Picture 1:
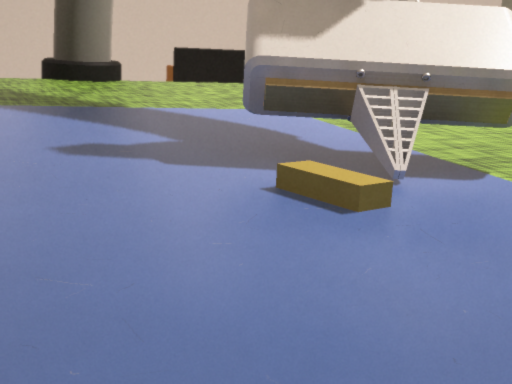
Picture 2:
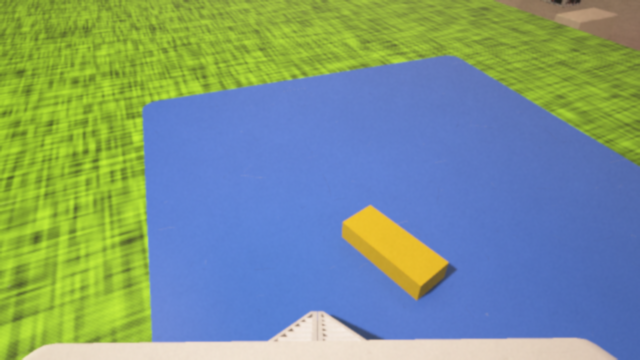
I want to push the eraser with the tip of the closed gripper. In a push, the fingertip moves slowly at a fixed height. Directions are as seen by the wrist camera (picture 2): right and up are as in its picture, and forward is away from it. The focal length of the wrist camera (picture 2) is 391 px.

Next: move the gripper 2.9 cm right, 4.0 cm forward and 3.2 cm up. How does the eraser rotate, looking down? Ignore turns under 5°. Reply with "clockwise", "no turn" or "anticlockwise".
clockwise
